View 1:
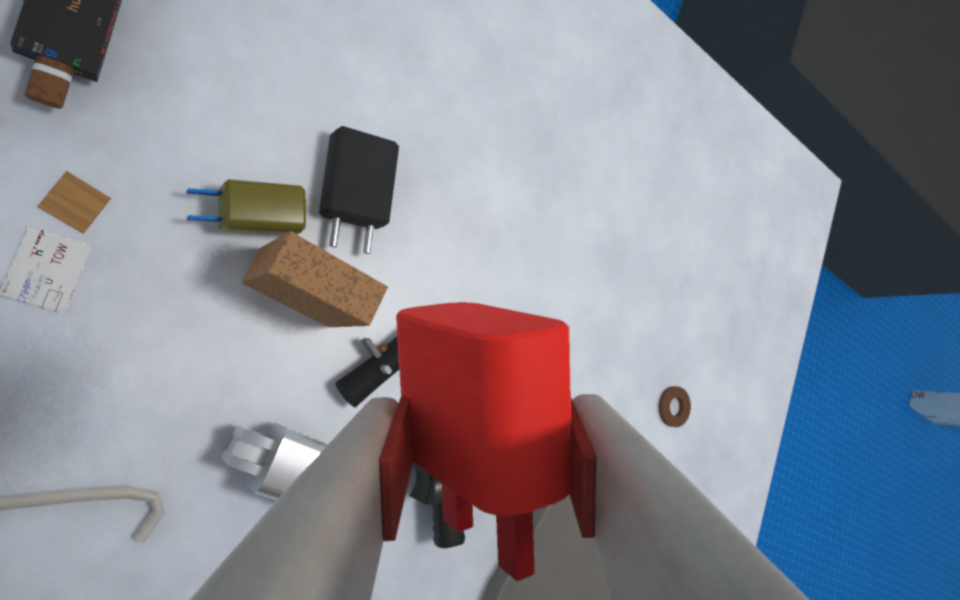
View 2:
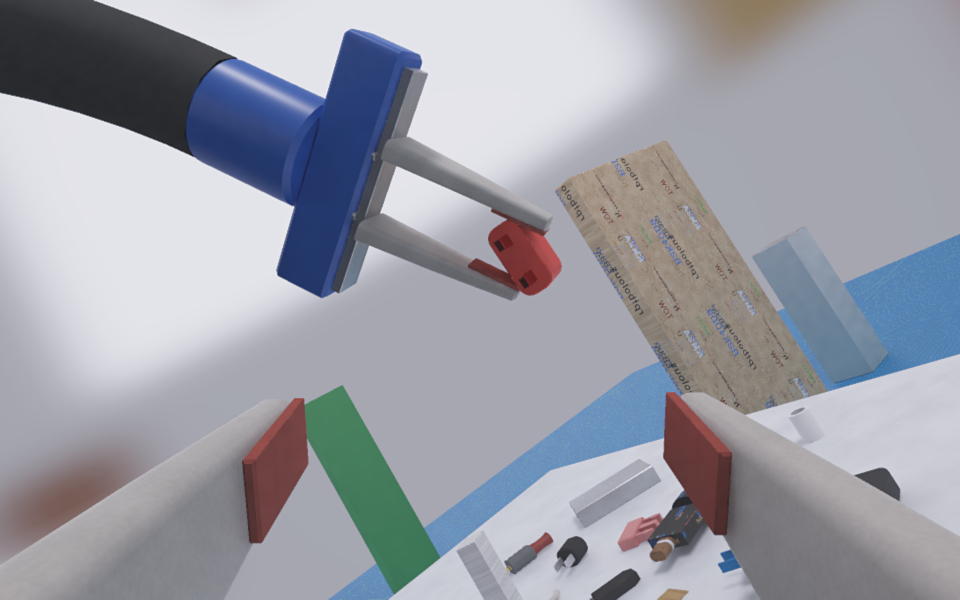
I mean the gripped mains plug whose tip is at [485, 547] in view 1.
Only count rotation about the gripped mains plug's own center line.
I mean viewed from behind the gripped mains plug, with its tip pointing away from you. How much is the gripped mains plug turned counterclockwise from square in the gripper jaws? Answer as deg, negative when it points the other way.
31

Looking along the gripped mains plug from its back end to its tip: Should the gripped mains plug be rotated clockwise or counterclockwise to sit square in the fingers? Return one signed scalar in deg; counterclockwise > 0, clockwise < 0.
-31

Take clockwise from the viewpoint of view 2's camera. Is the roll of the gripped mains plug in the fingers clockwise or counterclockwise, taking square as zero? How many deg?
clockwise, 31 degrees

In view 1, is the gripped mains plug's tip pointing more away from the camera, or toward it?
away

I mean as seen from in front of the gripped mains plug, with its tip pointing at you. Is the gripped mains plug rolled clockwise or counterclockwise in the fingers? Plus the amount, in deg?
clockwise, 31 degrees
